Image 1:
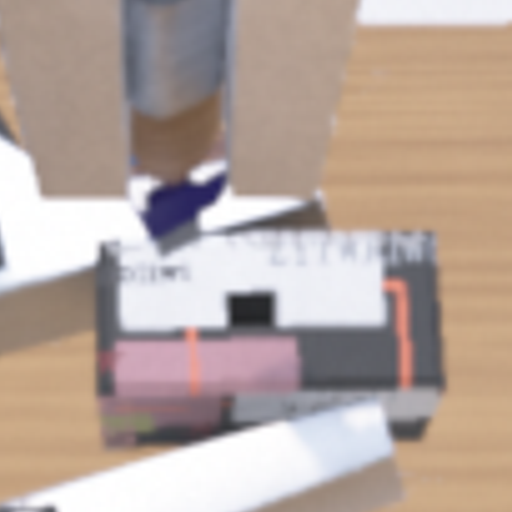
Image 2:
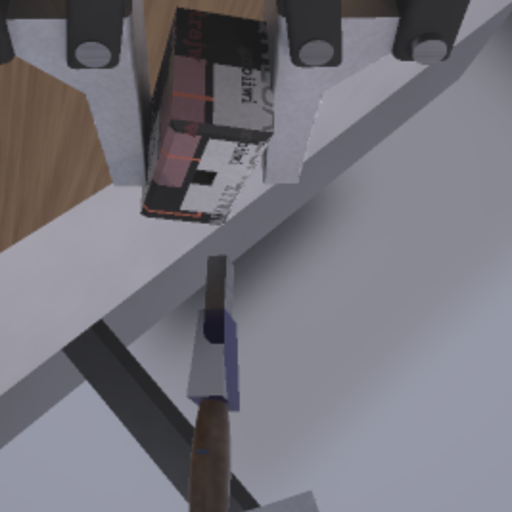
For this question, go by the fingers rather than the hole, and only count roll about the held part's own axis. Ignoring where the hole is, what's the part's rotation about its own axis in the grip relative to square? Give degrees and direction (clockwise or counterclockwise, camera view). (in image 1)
28.4° counterclockwise
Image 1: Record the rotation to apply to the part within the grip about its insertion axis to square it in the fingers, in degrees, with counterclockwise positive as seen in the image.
-28.4°
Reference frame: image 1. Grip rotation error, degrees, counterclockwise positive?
+28.4°
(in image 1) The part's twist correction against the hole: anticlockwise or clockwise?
The twist correction is clockwise.
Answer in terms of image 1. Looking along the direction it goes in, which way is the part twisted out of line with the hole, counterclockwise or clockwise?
It's twisted 28.4° counterclockwise out of line.
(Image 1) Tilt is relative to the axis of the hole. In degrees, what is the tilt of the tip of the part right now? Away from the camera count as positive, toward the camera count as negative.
+2.1°
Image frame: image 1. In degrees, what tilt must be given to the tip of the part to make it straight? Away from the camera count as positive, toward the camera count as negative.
-2.1°
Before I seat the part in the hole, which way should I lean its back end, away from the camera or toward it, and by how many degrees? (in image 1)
Away from the camera, by 2.1 degrees.
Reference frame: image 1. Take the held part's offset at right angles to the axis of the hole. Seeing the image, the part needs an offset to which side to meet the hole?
The right
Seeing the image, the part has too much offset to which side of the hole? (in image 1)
The left
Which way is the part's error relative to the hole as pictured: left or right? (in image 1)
Left
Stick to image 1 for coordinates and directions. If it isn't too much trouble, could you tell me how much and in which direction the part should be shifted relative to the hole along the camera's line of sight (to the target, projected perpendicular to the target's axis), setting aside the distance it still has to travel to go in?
0.9 mm toward the camera
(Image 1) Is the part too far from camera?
Yes
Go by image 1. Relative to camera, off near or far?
Far
